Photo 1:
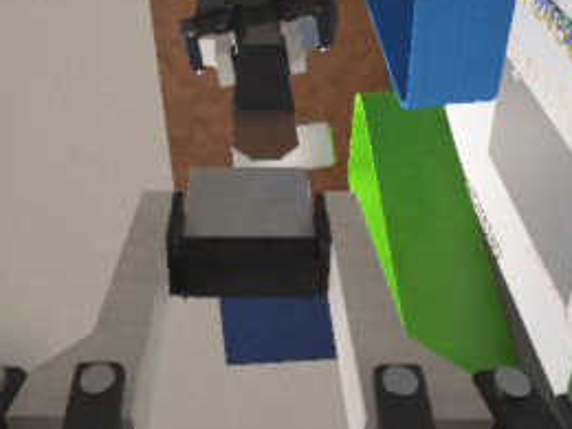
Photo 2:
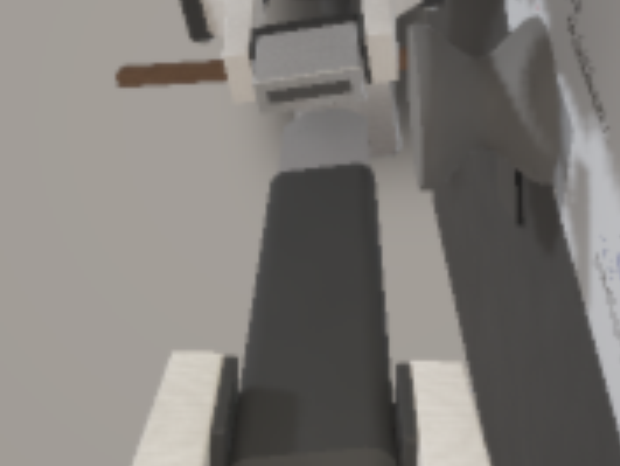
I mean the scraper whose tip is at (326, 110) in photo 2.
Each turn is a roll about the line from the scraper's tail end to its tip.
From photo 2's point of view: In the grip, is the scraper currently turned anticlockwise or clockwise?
Anticlockwise
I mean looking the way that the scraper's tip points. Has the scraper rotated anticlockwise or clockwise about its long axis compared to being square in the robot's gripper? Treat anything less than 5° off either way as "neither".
Anticlockwise
